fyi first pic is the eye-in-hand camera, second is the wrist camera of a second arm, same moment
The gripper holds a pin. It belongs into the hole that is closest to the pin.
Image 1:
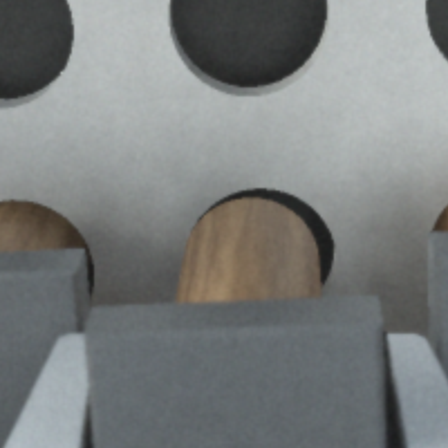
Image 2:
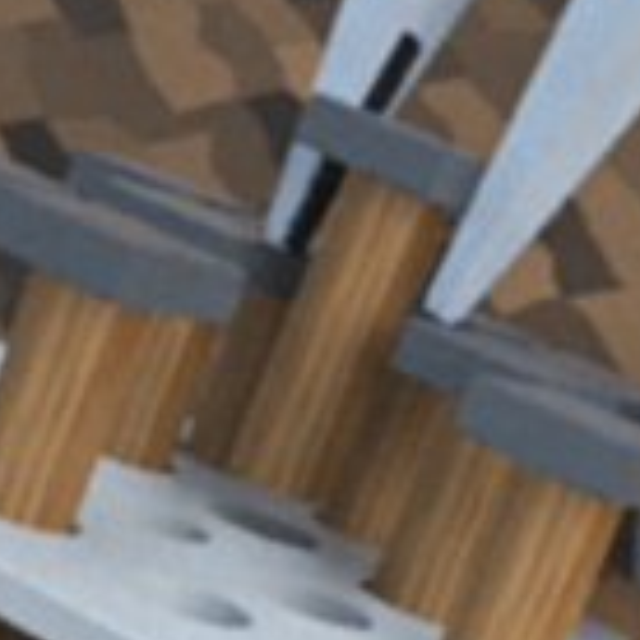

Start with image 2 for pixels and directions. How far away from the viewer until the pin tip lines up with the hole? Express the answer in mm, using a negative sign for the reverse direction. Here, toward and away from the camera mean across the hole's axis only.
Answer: +2

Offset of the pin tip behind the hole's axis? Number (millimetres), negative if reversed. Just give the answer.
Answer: -2

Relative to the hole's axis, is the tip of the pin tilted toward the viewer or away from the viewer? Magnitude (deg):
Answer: 0°

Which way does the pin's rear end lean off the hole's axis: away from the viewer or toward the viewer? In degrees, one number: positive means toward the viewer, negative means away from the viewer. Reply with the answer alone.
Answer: 0

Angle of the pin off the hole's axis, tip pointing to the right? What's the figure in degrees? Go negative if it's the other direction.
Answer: -1
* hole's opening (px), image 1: [260, 262]
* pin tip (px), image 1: [251, 264]
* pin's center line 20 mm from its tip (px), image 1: [247, 331]
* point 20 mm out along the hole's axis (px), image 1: [261, 325]
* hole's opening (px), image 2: [264, 526]
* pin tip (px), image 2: [279, 484]
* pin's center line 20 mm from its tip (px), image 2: [336, 343]
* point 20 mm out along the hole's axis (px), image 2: [319, 386]
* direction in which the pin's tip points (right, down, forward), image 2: [-0.39, 0.91, 0.15]
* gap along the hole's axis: 6 mm
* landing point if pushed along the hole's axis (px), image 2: [261, 528]
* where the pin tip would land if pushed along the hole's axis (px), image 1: [251, 246]
